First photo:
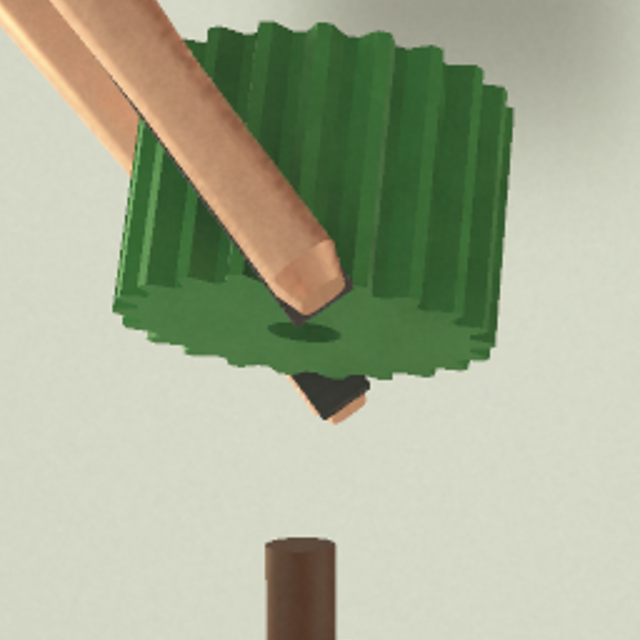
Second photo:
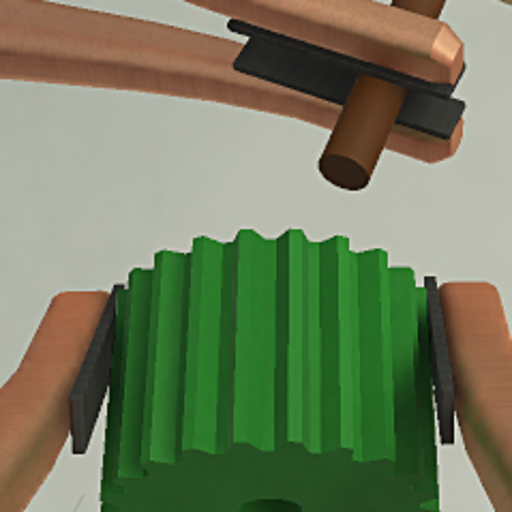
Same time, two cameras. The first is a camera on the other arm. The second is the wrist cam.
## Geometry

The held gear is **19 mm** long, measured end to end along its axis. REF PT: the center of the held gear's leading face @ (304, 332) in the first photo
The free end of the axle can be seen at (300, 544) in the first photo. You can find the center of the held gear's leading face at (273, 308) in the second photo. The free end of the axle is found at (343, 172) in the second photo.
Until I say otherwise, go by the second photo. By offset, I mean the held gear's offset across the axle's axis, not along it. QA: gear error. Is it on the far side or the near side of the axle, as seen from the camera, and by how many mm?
Far side, 1 mm
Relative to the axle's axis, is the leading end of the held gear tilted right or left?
Left
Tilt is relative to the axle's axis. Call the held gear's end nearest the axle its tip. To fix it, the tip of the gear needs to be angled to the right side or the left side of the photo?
It needs to be angled to the right side.
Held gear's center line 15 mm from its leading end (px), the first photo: (325, 145)
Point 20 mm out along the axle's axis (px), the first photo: (298, 282)
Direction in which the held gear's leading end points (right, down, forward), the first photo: [-0.09, 0.96, -0.28]
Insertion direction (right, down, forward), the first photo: [0.00, 1.00, 0.07]
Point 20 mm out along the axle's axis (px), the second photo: (268, 342)
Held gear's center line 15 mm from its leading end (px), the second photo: (271, 467)
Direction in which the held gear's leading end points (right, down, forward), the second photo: [-0.02, -0.76, 0.65]
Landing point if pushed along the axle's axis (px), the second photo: (333, 172)
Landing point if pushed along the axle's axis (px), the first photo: (305, 547)
